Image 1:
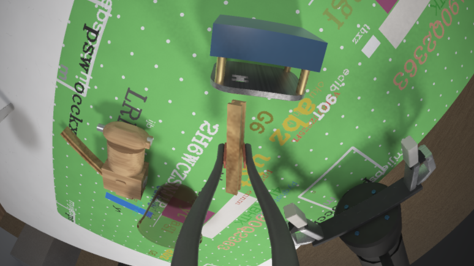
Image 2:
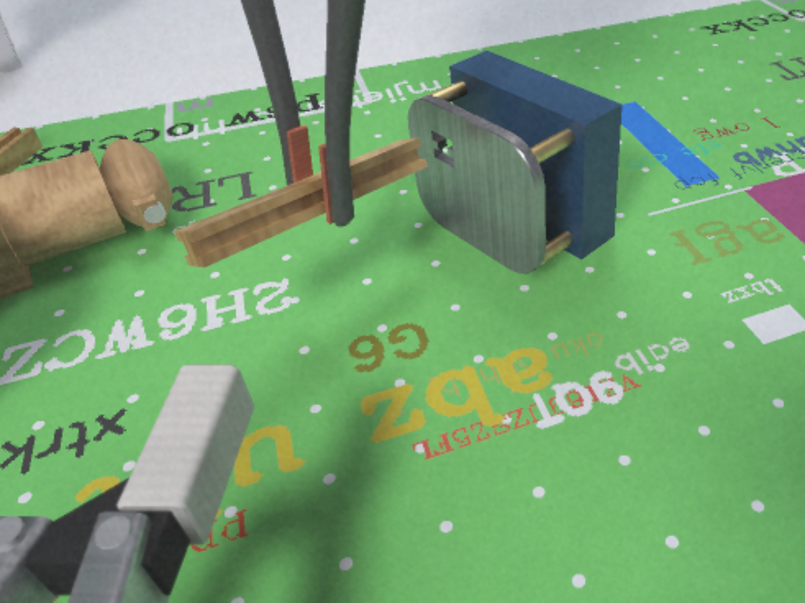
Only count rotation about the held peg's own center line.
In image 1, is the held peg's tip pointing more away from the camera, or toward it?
Toward
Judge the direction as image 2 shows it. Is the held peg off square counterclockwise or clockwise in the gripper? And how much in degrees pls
Counterclockwise, 22°
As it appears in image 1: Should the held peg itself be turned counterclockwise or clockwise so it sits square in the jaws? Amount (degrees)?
Counterclockwise, 22°
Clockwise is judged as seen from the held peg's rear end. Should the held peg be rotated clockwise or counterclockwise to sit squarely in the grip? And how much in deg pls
Clockwise, 22°
